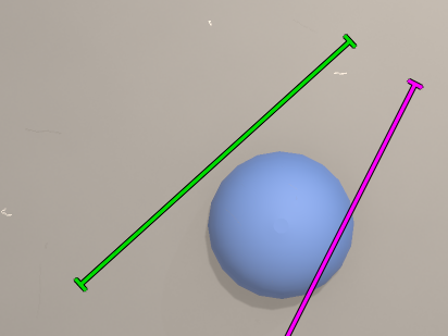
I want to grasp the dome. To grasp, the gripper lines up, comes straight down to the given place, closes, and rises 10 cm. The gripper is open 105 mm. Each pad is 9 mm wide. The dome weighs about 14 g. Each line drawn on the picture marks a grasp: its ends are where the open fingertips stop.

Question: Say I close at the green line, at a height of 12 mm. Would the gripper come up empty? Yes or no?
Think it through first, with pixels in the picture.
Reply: Open fingertips: [80, 284] and [349, 41]
Way in: clear.
Between the pads: nothing. They close 3 mm to the side of it.
Answer: Yes
